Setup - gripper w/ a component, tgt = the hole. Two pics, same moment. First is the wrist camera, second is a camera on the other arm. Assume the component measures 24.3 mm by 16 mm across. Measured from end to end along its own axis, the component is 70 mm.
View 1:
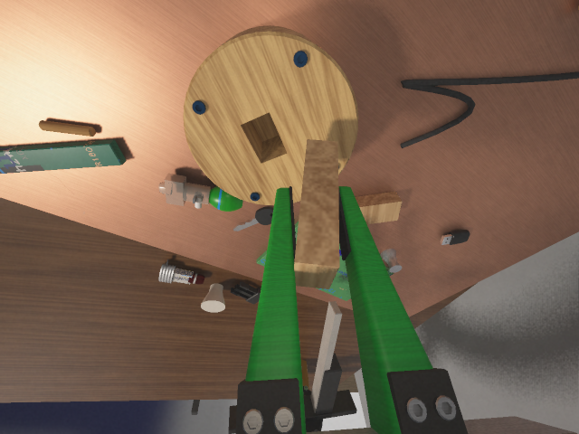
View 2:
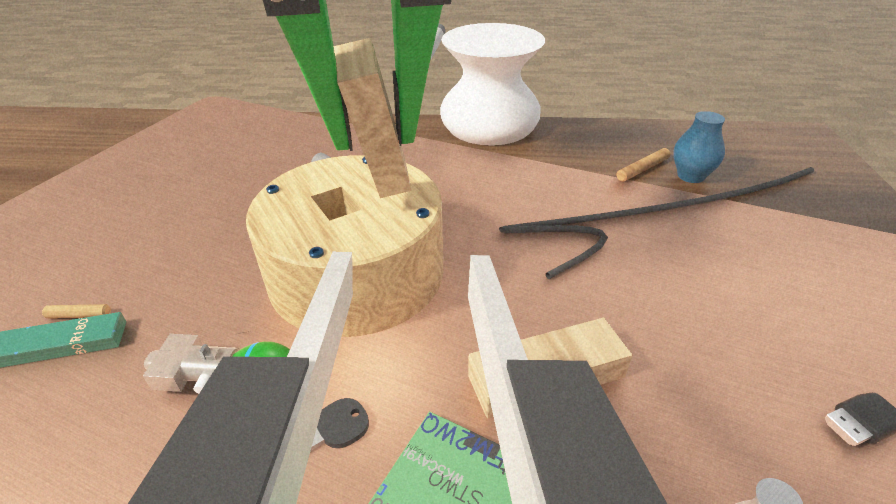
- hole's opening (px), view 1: [264, 139]
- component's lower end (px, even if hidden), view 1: [319, 157]
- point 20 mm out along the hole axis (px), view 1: [264, 155]
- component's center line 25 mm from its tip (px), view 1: [318, 191]
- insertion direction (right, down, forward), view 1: [-0.06, -0.66, 0.75]
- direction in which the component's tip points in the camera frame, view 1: [0.11, -0.82, 0.56]
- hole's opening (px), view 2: [335, 202]
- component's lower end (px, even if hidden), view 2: [393, 177]
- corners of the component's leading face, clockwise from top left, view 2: [376, 164], [404, 158], [410, 190], [381, 198]
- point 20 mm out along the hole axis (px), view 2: [329, 169]
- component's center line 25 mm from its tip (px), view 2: [381, 141]
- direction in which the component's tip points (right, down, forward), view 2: [0.13, 0.56, 0.82]
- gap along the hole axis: 14.5 mm
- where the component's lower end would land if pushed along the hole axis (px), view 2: [395, 201]
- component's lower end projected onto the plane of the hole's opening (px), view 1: [316, 146]
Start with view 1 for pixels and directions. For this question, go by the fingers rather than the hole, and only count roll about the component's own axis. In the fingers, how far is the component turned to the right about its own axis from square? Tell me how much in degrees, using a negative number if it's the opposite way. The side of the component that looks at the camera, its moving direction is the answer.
-1
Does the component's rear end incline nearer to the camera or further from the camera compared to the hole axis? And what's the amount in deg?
further, 13 deg
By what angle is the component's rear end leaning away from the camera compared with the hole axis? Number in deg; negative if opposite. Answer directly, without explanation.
13
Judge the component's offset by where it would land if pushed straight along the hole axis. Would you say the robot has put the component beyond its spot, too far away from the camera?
Yes
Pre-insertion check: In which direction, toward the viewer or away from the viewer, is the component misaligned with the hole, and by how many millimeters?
Away from the viewer, 9.6 mm
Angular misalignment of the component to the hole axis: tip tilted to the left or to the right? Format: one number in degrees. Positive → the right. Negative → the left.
12
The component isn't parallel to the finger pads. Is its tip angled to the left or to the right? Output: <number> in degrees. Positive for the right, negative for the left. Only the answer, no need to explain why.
9
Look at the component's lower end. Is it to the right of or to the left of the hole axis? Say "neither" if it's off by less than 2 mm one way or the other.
right
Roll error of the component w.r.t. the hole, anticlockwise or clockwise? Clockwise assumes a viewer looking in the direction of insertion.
clockwise
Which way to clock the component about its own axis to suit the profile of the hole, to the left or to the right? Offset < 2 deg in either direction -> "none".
left
